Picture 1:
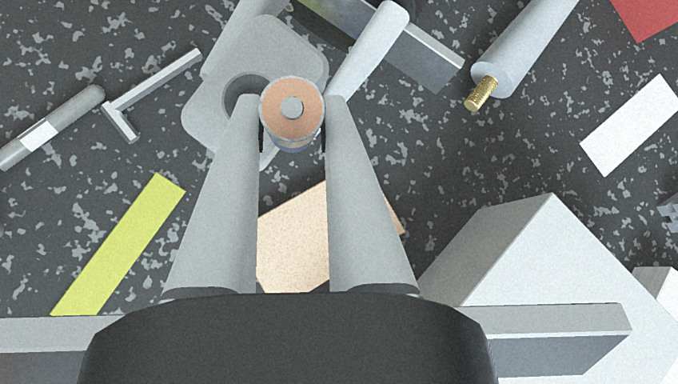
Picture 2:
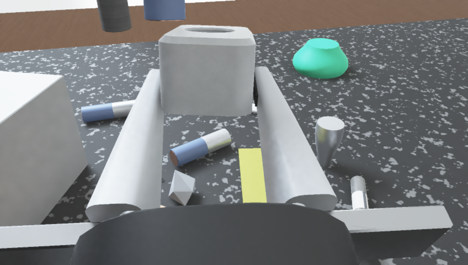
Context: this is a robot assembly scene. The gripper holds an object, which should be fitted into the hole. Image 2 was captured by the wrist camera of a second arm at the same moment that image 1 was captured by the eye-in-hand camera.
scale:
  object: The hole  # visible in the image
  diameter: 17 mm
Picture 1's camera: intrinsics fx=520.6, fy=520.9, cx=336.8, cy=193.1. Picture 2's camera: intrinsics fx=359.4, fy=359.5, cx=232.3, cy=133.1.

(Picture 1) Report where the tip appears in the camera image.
(292, 129)
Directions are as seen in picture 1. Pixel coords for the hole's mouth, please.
(251, 100)
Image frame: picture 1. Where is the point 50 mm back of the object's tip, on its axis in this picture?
(292, 108)
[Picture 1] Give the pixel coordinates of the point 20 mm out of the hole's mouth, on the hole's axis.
(244, 88)
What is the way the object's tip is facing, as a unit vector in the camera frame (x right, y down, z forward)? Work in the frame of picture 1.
[-0.09, -0.03, 1.00]
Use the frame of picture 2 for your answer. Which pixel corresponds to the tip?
(165, 19)
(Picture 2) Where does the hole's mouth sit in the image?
(209, 29)
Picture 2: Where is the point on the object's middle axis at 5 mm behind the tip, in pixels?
(164, 4)
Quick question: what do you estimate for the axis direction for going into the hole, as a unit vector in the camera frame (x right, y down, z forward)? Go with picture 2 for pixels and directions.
[-0.03, 0.93, 0.36]
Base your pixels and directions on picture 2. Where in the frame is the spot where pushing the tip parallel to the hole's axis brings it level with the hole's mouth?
(165, 28)
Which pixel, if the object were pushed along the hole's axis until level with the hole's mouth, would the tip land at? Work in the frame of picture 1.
(292, 130)
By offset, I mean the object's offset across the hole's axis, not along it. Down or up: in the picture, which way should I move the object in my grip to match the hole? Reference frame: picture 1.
up
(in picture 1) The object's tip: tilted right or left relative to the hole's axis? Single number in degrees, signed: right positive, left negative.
-1
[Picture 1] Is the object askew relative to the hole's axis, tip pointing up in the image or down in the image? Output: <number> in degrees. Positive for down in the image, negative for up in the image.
-1
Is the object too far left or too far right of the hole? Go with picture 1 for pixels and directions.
right
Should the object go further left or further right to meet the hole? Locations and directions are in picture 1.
left
